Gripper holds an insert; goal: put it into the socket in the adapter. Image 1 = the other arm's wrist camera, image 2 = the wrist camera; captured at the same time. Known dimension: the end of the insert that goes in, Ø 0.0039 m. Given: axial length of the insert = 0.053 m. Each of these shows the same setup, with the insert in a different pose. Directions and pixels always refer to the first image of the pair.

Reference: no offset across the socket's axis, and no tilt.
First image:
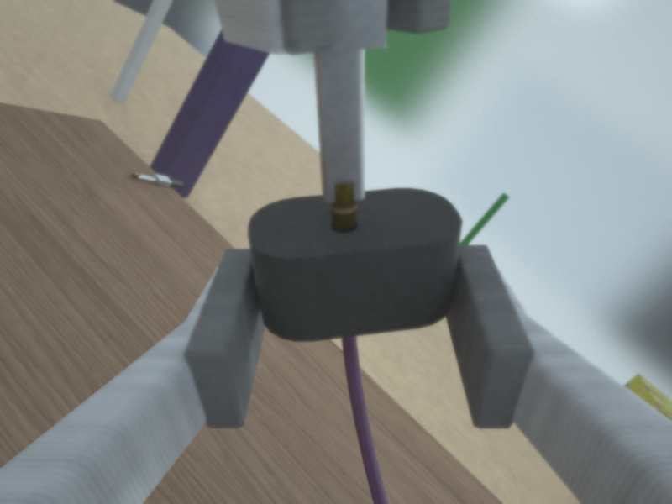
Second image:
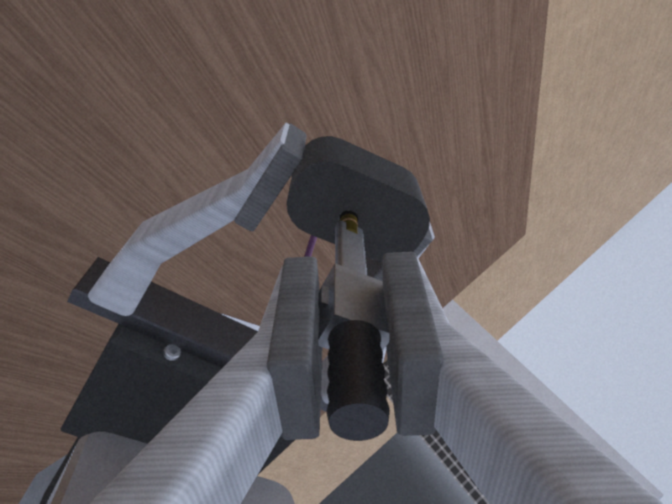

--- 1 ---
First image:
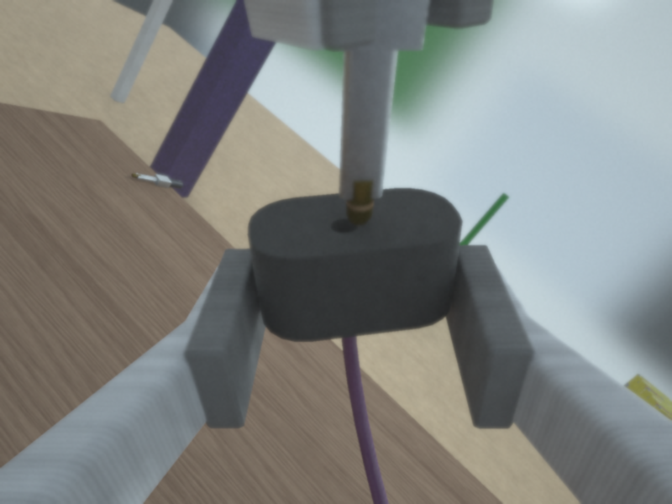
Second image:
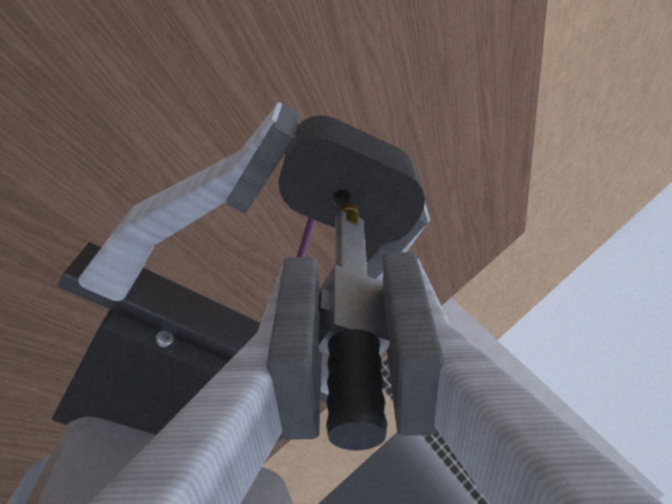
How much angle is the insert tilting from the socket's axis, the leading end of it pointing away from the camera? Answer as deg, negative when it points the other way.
6
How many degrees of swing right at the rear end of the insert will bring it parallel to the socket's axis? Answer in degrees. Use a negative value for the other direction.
-4
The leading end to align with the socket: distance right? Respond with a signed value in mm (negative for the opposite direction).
-2.2
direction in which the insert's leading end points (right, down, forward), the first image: [-0.03, 0.77, 0.64]
